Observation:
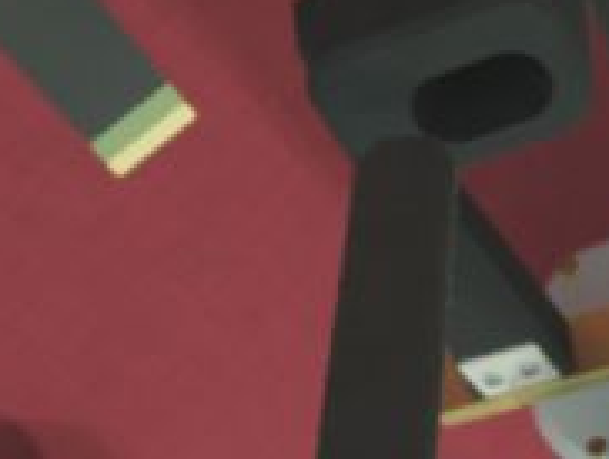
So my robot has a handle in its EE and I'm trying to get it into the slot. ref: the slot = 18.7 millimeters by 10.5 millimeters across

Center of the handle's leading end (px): (409, 145)
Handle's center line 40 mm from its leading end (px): (381, 412)
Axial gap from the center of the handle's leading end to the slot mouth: 7.3 mm
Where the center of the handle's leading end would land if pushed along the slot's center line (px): (410, 105)
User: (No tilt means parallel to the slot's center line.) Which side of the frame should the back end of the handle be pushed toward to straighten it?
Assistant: Right
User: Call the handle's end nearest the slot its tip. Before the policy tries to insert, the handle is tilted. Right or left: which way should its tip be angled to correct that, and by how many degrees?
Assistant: Left, 3 degrees
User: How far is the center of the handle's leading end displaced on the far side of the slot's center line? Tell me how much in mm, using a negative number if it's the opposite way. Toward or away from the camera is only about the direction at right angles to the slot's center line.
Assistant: +1.4
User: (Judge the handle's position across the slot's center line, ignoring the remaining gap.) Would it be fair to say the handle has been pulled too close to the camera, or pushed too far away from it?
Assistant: pushed
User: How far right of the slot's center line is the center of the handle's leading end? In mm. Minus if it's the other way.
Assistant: -8.8
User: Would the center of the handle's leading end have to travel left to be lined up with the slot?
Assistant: No
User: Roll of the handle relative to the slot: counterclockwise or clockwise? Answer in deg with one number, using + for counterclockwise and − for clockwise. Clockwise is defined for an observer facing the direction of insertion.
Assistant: -16
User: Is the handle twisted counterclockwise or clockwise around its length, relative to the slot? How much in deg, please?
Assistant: Clockwise, 16°
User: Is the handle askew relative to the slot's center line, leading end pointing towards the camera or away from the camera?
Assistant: Towards
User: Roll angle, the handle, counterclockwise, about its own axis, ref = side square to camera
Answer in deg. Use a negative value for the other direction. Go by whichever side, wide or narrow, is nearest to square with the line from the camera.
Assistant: +15
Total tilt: 4°
